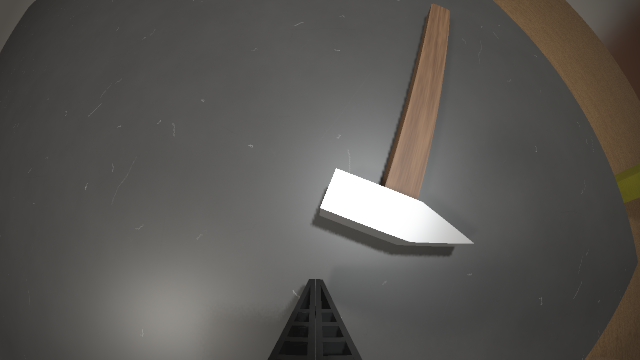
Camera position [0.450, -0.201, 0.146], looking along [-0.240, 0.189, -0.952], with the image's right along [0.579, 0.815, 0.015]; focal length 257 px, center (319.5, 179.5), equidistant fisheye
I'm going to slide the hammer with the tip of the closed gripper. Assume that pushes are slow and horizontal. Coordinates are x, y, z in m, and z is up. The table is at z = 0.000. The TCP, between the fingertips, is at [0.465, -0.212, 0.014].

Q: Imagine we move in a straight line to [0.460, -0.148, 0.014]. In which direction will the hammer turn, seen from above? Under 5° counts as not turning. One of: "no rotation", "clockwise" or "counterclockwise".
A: counterclockwise
